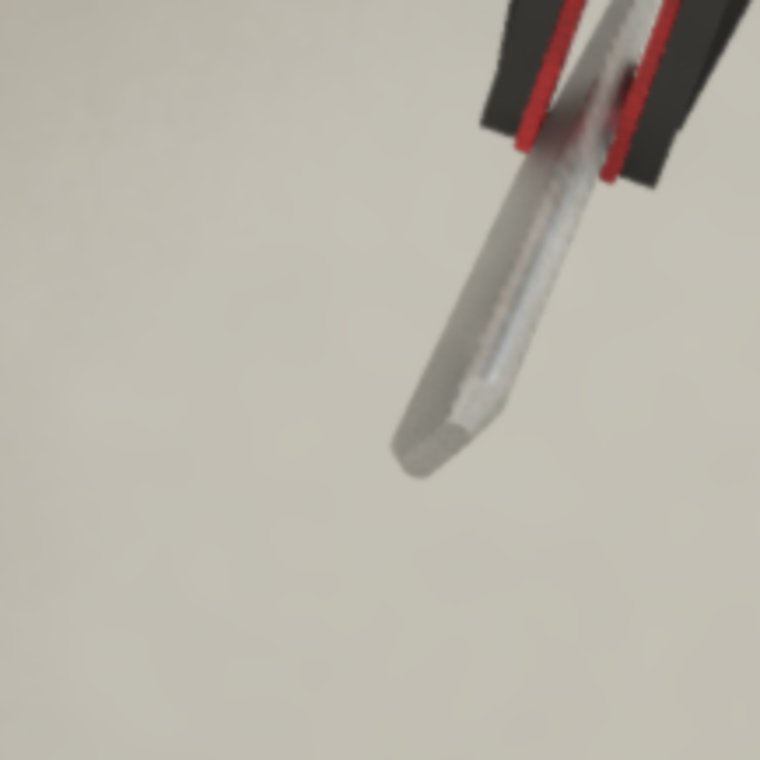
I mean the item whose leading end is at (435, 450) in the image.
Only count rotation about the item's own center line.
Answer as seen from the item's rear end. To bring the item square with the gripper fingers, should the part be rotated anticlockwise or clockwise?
Clockwise
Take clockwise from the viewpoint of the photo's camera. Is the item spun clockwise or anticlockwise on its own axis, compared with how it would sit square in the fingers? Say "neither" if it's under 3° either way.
Clockwise
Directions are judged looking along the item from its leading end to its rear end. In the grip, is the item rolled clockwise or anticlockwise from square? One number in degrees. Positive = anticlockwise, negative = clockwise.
-24
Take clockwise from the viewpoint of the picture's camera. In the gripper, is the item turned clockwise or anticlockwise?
Clockwise
